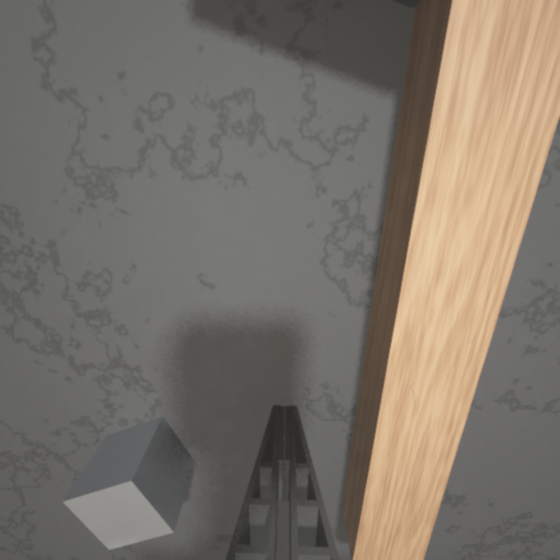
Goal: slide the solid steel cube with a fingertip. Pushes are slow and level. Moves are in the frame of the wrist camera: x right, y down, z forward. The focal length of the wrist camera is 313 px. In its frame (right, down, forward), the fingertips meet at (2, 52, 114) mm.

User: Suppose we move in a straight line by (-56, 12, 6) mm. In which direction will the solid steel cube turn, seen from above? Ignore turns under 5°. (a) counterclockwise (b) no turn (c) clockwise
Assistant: a

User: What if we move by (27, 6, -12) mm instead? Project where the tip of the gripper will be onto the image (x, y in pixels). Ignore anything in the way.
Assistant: (369, 459)
